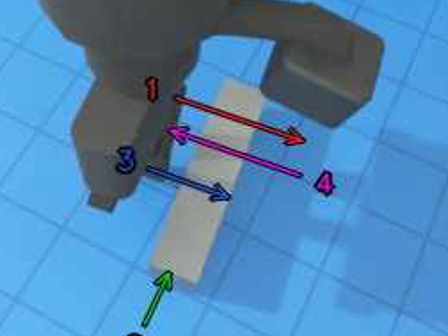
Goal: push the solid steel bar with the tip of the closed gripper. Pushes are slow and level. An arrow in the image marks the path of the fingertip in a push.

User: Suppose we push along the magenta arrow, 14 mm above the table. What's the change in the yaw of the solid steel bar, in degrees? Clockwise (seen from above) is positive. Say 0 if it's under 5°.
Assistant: -47
